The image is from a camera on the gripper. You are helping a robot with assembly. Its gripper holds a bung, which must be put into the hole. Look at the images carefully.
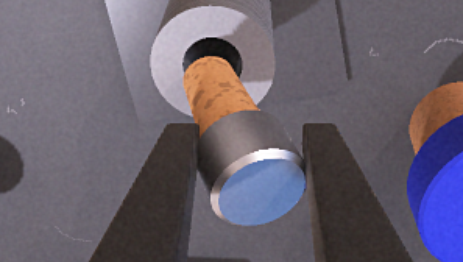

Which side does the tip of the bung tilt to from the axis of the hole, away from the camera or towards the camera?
Towards
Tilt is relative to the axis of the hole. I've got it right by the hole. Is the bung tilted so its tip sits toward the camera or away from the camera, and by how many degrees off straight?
Tip toward the camera, 7.1°
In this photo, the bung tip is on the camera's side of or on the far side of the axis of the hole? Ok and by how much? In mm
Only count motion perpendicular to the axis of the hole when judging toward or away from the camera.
Far side, 0.6 mm
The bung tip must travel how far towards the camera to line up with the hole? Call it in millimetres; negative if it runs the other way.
0.6
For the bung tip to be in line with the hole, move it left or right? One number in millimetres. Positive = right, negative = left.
0.5
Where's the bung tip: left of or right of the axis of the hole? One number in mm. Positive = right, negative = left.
-0.5
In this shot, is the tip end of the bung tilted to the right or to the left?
It's tilted to the left.
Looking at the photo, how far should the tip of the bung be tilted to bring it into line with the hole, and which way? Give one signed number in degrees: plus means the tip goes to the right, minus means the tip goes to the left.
18.9°
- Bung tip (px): (208, 78)
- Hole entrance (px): (212, 65)
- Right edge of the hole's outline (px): (242, 69)
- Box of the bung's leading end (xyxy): [183, 56, 232, 99]
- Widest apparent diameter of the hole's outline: 60 px
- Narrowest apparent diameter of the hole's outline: 54 px
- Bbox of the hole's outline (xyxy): [182, 37, 242, 92]
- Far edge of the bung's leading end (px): (204, 99)
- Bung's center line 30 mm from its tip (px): (254, 176)
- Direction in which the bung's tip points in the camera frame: [-0.30, -0.43, 0.85]
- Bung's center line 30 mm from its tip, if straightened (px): (197, 157)
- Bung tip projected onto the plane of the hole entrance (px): (209, 67)
